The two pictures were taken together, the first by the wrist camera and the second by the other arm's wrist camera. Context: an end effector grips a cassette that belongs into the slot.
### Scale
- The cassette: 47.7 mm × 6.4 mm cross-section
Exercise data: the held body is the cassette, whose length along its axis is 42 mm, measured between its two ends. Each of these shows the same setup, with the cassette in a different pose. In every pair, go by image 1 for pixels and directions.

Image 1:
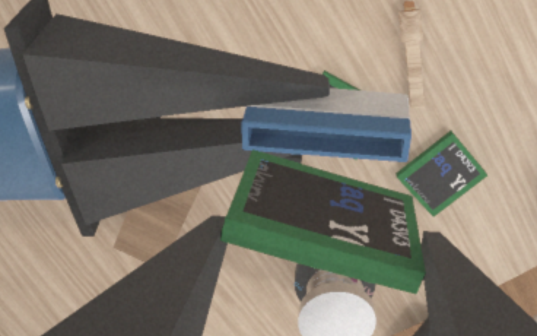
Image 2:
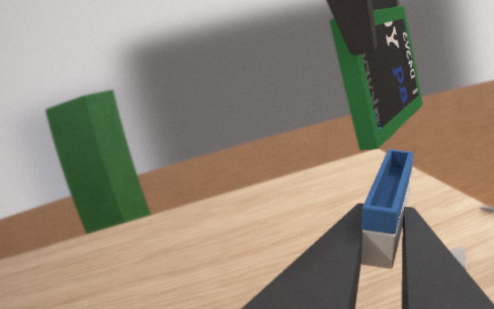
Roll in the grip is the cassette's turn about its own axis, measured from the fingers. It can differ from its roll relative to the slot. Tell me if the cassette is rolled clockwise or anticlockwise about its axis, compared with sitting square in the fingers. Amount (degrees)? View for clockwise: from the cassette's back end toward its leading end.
clockwise, 13°

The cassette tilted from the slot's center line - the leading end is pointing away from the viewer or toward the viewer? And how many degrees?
away, 16°

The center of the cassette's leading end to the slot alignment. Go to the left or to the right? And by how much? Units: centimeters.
left, 0.2 cm
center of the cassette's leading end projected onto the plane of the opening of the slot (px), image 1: (333, 142)
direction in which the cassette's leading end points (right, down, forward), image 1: [0.00, -0.34, 0.94]
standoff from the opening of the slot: 1.9 cm

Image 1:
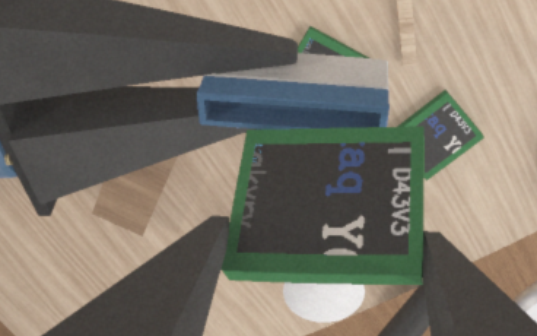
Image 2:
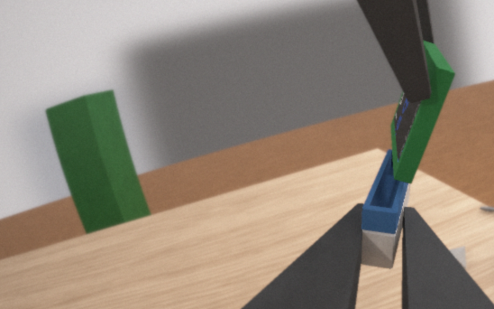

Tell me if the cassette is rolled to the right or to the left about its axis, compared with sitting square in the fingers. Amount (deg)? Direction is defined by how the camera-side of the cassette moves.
left, 11°

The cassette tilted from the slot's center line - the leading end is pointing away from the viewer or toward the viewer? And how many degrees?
toward, 15°

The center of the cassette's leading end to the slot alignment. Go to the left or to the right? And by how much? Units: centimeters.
left, 1.2 cm
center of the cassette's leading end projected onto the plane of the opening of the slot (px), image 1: (335, 122)
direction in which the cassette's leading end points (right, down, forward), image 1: [0.06, -0.81, 0.58]
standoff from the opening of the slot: 0.5 cm

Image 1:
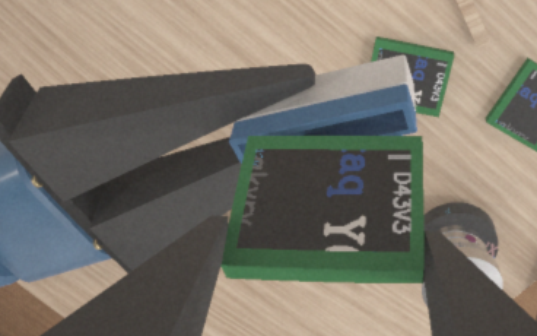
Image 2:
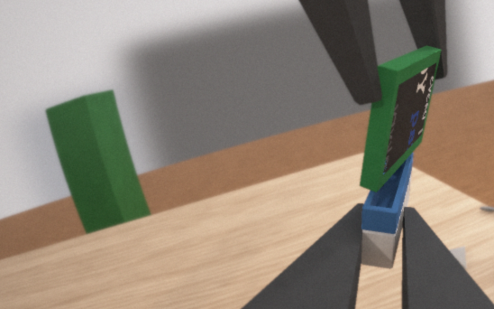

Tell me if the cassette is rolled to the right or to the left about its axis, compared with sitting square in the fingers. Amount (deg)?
left, 8°

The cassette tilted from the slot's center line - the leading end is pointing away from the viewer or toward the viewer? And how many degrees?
toward, 7°

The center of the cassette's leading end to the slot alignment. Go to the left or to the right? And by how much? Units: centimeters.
left, 0.4 cm
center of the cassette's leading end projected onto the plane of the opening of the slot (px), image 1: (335, 134)
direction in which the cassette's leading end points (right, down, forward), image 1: [0.05, -0.73, 0.68]
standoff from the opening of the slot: 0.4 cm

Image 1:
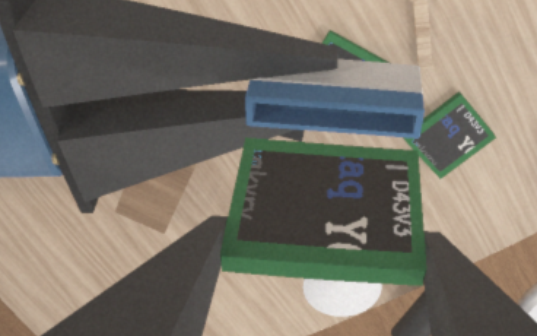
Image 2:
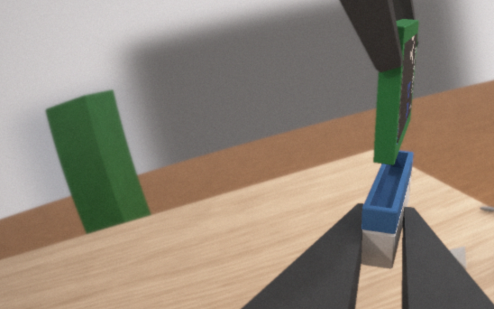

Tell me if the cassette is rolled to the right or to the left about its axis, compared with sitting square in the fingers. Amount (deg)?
0°

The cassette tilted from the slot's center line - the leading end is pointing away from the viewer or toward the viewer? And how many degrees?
0°

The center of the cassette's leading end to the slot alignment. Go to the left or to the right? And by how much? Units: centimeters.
0.0 cm
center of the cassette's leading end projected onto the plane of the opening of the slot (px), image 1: (333, 118)
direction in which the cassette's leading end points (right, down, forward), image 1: [0.02, -0.64, 0.77]
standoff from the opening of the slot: 1.5 cm

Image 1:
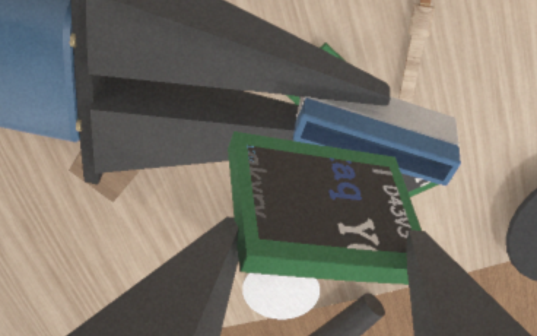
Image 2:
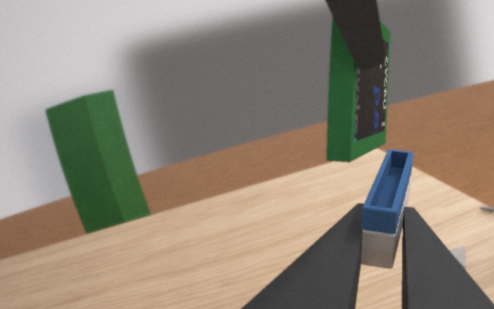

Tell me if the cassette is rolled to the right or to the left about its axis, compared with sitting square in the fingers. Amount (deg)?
right, 17°

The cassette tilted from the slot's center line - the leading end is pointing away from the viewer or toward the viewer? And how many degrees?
toward, 1°

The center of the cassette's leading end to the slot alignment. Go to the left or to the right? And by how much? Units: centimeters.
right, 1.9 cm
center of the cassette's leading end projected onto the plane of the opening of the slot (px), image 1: (319, 114)
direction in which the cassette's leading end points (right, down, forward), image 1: [-0.21, -0.64, 0.74]
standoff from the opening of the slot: 1.7 cm

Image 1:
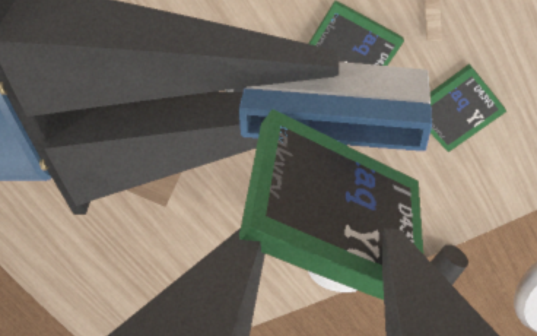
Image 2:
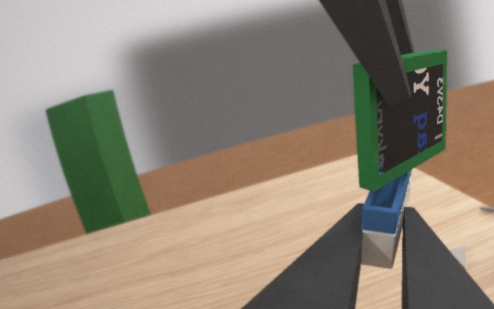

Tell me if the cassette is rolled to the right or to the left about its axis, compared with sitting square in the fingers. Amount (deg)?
right, 28°

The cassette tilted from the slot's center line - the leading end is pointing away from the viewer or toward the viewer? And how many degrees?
away, 5°

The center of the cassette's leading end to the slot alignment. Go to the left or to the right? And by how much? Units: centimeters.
left, 0.3 cm
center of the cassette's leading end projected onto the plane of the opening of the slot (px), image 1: (343, 144)
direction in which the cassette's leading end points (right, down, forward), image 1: [0.02, -0.64, 0.77]
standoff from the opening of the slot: 0.3 cm
